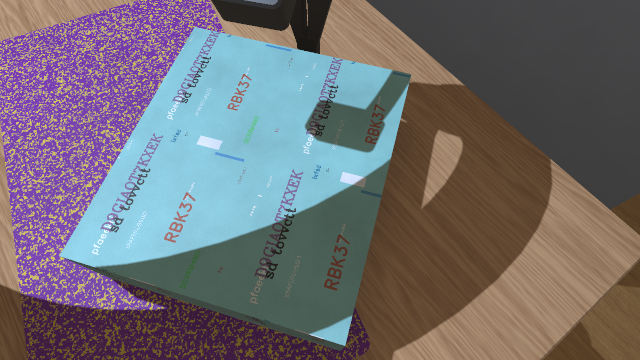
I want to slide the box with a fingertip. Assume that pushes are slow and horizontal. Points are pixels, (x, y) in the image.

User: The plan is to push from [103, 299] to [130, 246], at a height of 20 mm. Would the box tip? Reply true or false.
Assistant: false
